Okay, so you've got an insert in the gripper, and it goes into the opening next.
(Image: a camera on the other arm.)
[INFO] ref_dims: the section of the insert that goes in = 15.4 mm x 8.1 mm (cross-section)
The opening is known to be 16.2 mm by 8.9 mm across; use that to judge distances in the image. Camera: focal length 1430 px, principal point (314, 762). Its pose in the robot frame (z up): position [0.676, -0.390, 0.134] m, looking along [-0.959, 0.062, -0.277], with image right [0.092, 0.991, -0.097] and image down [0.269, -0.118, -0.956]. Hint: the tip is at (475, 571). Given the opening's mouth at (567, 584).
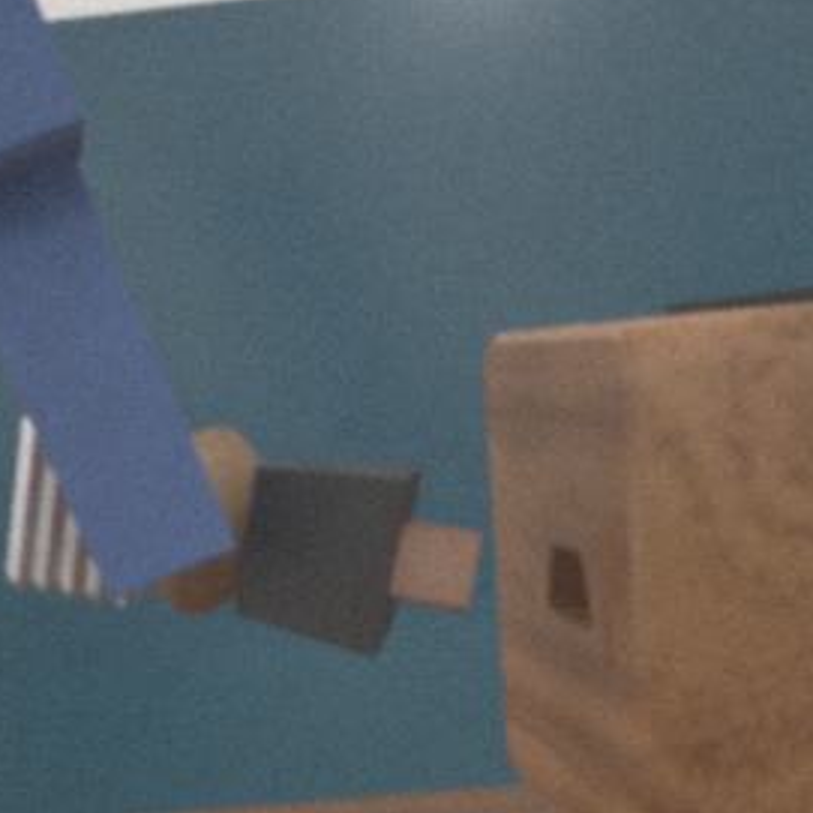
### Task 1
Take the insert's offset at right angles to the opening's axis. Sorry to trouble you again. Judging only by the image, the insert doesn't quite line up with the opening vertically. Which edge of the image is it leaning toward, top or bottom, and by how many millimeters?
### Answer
Top, 2.9 mm

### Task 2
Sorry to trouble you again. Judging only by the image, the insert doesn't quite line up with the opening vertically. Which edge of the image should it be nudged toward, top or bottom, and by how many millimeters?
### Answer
Bottom, 2.9 mm

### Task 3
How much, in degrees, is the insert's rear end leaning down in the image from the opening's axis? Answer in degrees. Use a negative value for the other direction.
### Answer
-18

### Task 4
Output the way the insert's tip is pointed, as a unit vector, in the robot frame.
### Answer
[0.23, 0.94, -0.26]

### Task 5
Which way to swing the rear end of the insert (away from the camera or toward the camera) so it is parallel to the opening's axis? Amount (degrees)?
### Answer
Toward, 15°

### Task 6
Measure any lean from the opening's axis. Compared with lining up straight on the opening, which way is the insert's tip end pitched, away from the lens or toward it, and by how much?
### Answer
Toward the lens, 15°

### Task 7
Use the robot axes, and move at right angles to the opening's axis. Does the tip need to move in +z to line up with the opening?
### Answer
No

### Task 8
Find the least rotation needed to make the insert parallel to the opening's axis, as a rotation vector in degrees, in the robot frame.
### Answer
[15, 1, 17]

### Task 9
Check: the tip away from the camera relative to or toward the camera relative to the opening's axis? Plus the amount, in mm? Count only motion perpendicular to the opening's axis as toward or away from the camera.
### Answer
Toward, 0.6 mm

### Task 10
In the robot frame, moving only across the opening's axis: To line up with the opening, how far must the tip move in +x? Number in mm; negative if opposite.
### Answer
-0.1
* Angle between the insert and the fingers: 60°
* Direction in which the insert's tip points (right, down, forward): [0.98, 0.19, -0.09]
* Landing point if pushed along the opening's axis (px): (566, 559)
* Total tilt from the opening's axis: 23°
